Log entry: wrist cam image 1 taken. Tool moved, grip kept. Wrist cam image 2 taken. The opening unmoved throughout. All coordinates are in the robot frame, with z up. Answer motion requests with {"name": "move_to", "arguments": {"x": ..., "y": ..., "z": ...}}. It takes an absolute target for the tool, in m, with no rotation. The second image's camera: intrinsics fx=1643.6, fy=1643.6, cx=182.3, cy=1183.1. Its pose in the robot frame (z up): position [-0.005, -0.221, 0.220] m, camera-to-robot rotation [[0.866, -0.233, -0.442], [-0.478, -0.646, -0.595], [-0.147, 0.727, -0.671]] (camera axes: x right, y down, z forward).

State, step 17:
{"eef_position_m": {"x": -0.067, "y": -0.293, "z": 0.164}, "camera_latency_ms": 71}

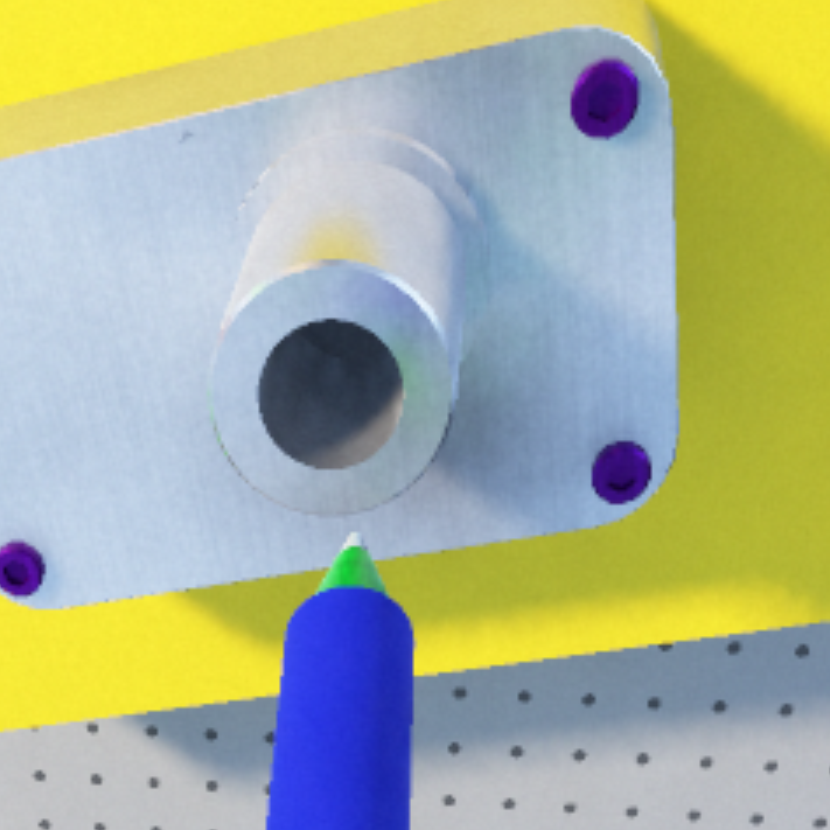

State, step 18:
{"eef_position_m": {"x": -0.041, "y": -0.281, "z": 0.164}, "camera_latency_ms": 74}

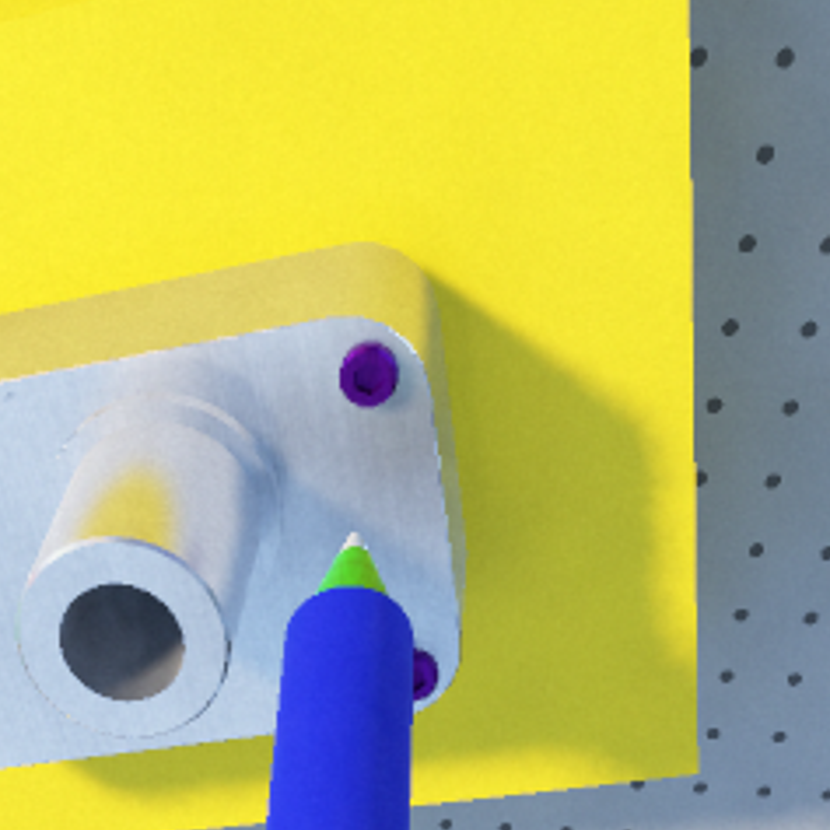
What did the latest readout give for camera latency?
74 ms

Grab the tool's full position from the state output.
{"x": -0.041, "y": -0.281, "z": 0.164}

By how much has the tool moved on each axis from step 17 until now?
{"x": 0.026, "y": 0.012, "z": 0.000}
